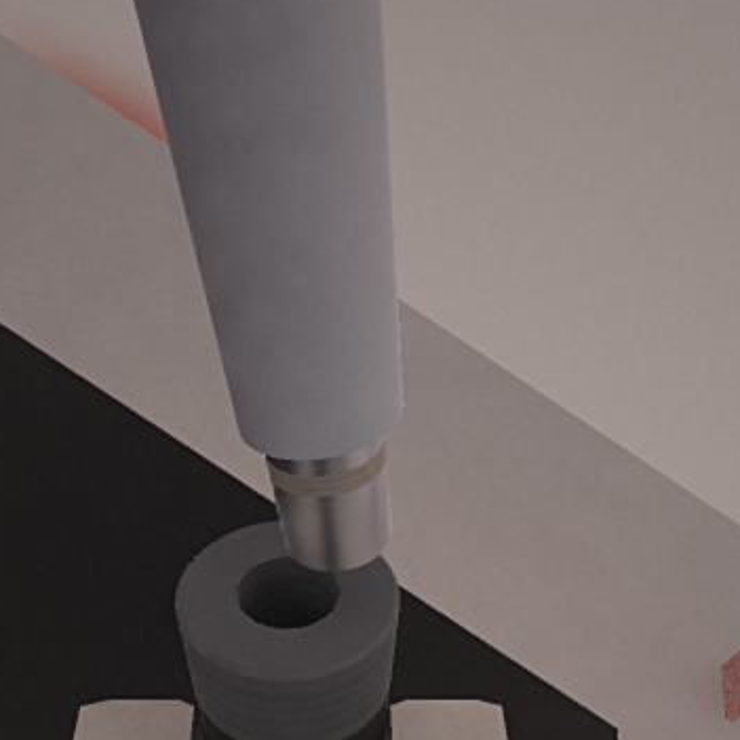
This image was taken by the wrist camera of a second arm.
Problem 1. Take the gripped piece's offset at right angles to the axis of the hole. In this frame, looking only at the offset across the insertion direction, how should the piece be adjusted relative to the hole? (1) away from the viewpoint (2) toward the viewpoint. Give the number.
1
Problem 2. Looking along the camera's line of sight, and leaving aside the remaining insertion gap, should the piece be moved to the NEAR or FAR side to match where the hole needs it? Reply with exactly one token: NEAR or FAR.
FAR
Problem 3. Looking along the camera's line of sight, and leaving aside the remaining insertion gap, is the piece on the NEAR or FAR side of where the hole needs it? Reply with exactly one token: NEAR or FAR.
NEAR
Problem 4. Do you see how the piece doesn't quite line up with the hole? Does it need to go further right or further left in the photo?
It needs to go further left.
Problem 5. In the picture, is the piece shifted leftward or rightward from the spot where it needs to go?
It's shifted rightward.
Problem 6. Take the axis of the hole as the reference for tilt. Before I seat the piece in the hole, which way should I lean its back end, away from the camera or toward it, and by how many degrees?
Toward the camera, by 3 degrees.
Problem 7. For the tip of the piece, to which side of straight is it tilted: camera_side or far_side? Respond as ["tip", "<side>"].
["tip", "camera_side"]
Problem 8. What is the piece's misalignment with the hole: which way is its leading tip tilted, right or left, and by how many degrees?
Right, 8 degrees
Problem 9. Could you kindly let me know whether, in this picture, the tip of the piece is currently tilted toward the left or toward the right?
The tip is tilted toward the right.
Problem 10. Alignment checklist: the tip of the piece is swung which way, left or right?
right
